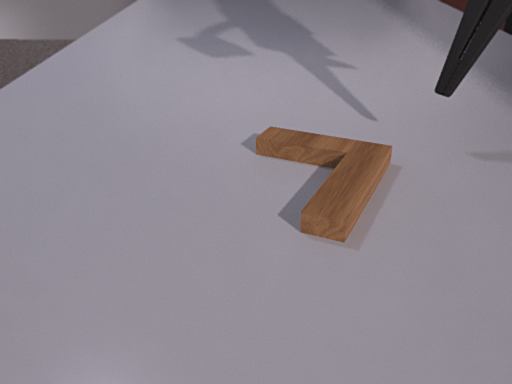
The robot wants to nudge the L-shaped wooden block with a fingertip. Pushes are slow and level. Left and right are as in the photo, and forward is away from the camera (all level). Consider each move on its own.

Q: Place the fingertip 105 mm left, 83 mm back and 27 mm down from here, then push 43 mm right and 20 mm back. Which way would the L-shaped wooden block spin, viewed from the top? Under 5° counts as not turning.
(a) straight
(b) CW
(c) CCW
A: c

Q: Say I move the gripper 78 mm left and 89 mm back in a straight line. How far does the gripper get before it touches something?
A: All the way

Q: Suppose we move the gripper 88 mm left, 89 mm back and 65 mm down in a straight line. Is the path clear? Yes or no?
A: No
